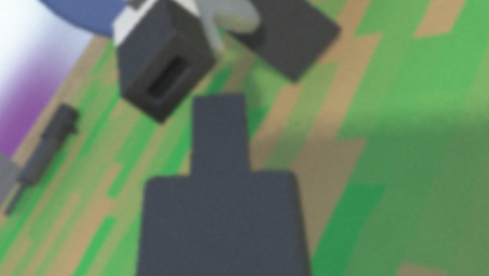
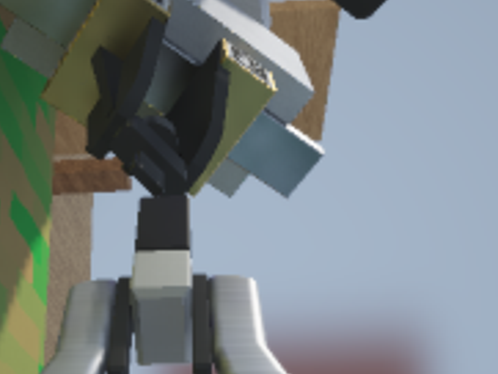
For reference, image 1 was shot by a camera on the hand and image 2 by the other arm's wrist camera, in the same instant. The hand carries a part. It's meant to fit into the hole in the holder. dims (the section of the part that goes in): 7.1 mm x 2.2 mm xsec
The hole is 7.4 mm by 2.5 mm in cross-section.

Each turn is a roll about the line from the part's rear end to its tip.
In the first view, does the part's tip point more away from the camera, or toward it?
Away

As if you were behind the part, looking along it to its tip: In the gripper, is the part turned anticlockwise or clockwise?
Anticlockwise
